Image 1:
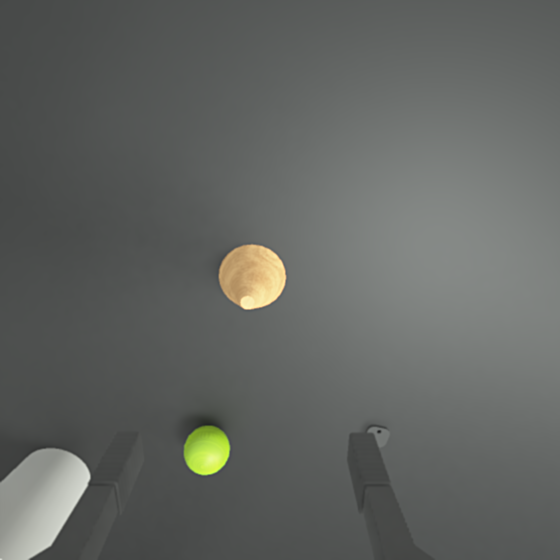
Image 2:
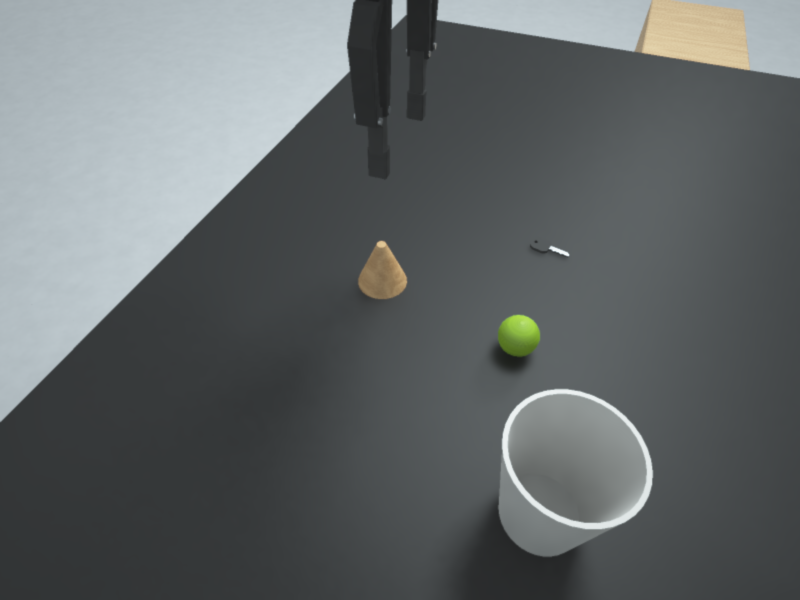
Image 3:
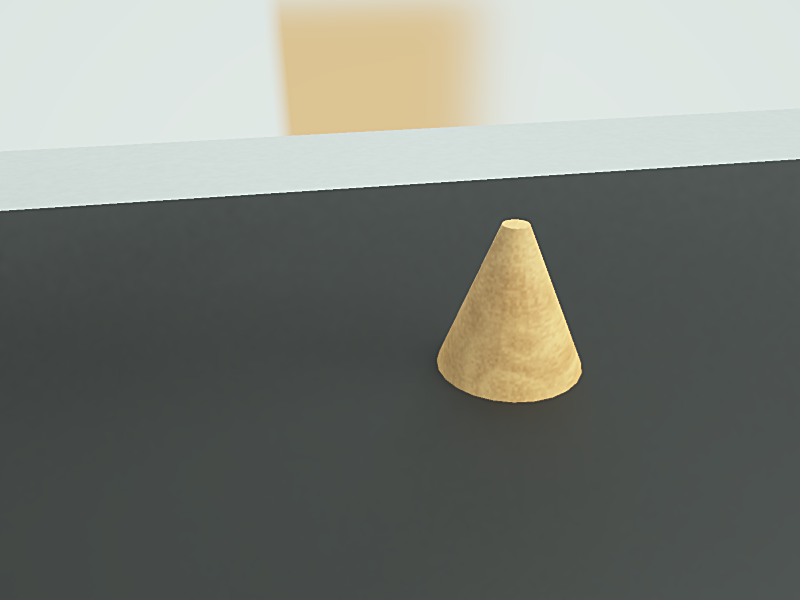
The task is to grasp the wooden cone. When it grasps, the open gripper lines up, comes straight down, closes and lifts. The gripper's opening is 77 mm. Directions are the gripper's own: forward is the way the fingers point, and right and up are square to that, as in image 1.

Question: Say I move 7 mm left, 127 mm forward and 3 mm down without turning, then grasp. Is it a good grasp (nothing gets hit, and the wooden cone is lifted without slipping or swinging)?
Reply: No

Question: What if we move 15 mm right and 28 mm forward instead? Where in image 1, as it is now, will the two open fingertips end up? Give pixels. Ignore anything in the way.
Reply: [198, 399] and [371, 400]

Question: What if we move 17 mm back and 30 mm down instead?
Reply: [136, 548] and [350, 548]

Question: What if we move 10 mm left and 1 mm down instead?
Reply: [116, 447] and [321, 448]

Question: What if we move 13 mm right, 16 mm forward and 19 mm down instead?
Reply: [189, 453] and [367, 453]

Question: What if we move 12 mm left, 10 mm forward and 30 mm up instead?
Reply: [111, 363] and [317, 365]

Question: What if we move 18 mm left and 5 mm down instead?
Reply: [96, 456] and [299, 456]

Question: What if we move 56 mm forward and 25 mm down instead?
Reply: [181, 407] and [326, 407]

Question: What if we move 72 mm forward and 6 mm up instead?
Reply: [184, 341] and [325, 342]
